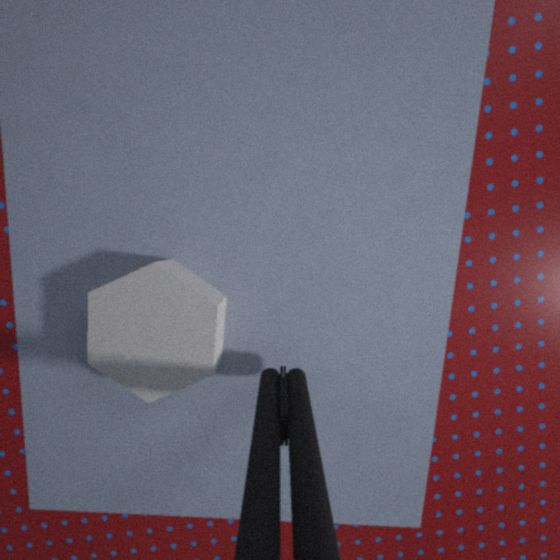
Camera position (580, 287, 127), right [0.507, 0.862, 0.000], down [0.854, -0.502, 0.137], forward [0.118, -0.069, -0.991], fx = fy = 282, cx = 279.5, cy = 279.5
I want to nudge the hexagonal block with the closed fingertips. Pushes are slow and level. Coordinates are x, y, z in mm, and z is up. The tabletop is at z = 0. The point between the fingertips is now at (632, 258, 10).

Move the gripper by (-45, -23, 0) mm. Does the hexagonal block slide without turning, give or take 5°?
No
